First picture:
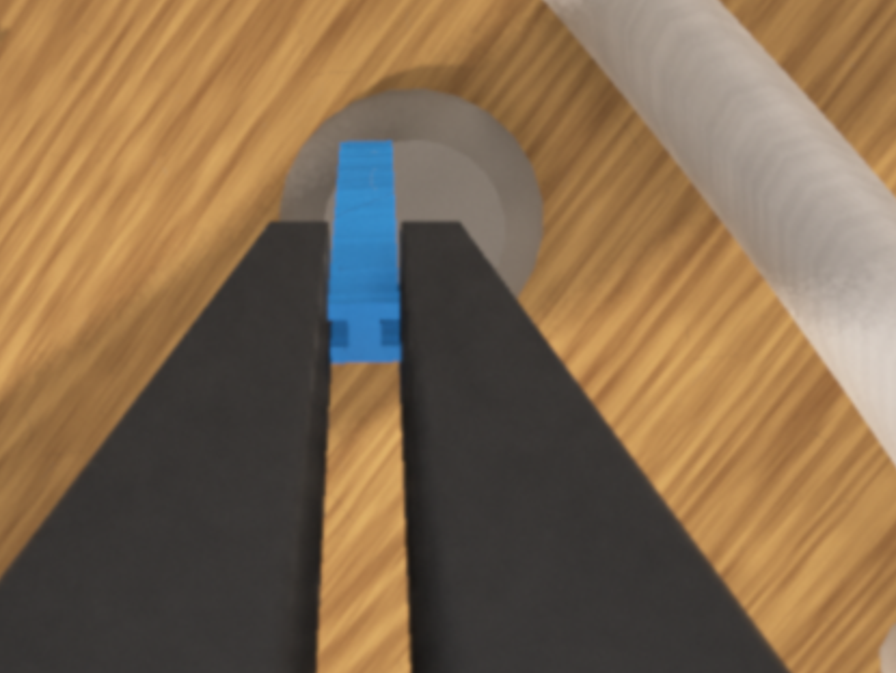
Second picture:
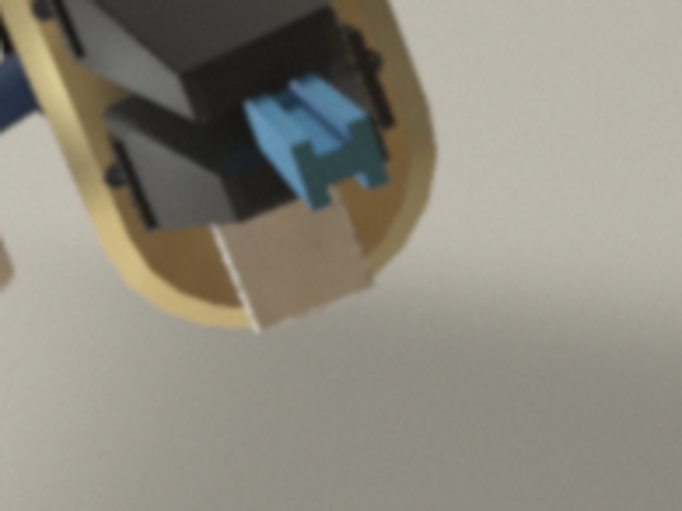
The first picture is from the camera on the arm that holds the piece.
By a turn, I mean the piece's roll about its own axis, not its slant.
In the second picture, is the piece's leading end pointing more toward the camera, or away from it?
toward
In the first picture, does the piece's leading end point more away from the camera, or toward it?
away
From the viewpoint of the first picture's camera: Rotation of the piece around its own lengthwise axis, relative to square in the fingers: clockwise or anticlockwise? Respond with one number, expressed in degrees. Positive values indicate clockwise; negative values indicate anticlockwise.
-2
